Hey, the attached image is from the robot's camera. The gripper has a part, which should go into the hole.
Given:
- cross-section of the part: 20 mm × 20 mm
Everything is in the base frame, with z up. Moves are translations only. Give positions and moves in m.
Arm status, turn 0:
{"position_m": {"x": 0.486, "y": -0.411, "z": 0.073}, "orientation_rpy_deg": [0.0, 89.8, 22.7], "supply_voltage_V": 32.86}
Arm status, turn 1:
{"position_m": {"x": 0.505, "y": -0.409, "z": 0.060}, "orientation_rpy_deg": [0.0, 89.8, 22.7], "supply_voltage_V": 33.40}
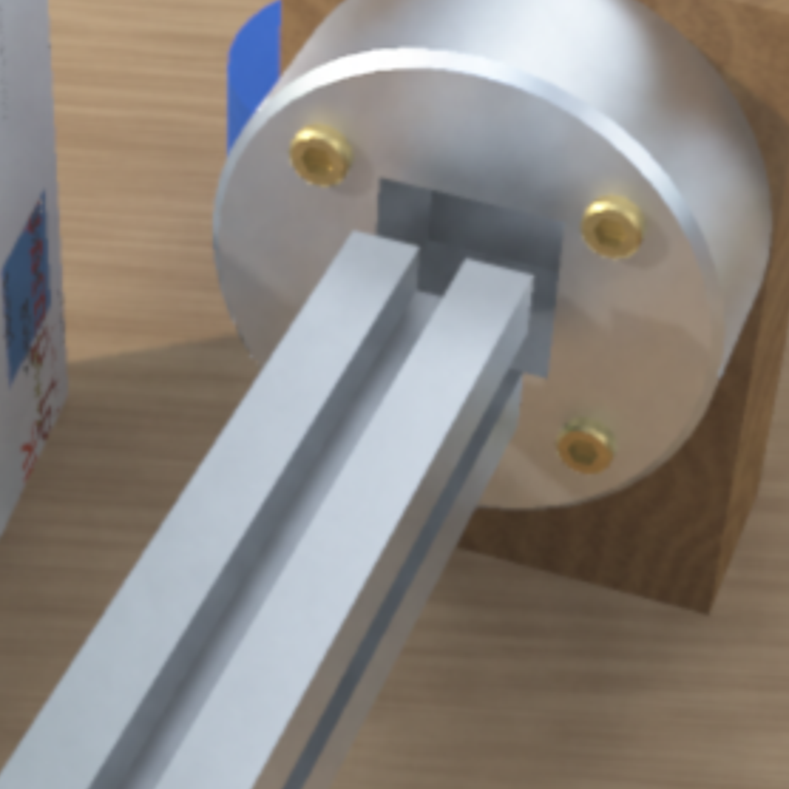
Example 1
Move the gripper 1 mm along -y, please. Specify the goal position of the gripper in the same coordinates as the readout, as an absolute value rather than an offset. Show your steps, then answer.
Now at {"x": 0.505, "y": -0.409, "z": 0.060}
Move by {"x": 0.000, "y": -0.001, "z": 0.000}
x: 0.505 + 0.000 = 0.505
y: -0.409 - 0.001 = -0.410
z: 0.060 + 0.000 = 0.060
Answer: {"x": 0.505, "y": -0.410, "z": 0.060}
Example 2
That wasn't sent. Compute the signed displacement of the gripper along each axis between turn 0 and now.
{"x": 0.019, "y": 0.002, "z": -0.013}
